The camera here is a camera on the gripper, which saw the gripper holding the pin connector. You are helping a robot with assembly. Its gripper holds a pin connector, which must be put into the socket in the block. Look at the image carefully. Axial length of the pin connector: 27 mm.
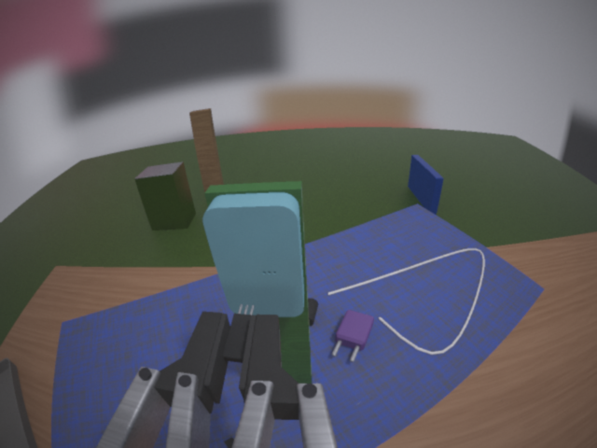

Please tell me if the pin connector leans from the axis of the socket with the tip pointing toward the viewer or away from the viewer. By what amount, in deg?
toward, 4 degrees
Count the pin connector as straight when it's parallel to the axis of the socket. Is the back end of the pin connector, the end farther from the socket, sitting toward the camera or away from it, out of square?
Away from it
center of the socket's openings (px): [269, 272]
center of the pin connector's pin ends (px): [247, 305]
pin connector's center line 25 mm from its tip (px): [235, 356]
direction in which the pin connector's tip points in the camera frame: [0.06, -0.59, 0.80]
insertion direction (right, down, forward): [0.03, -0.54, 0.84]
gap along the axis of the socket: 21.9 mm
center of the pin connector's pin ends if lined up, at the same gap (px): [263, 307]
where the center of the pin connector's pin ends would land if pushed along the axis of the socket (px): [255, 271]
